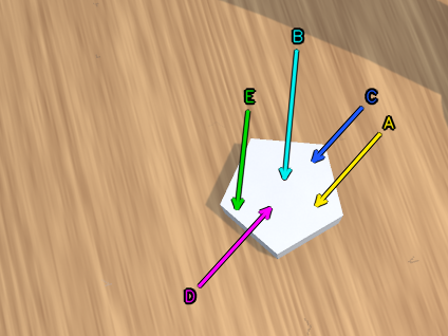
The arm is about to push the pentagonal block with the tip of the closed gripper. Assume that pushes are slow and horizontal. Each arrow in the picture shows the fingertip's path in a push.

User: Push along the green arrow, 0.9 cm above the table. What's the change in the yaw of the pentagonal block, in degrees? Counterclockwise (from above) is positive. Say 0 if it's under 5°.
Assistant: 47
